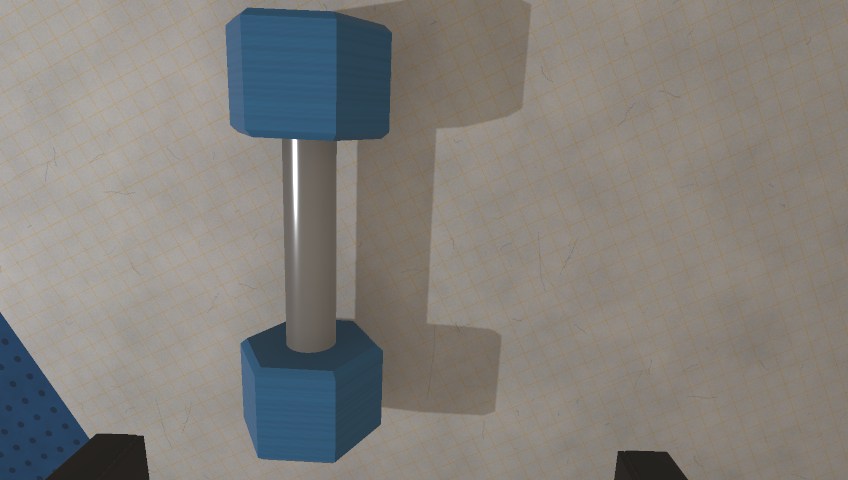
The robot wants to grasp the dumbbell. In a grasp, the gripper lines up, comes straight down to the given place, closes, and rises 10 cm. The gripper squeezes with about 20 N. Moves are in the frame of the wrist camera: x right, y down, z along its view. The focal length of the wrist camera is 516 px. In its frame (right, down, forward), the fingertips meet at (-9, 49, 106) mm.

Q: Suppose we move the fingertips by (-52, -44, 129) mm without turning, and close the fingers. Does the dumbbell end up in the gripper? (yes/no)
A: no

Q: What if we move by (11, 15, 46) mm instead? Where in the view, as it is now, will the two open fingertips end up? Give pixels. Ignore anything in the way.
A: (268, 451) and (592, 461)
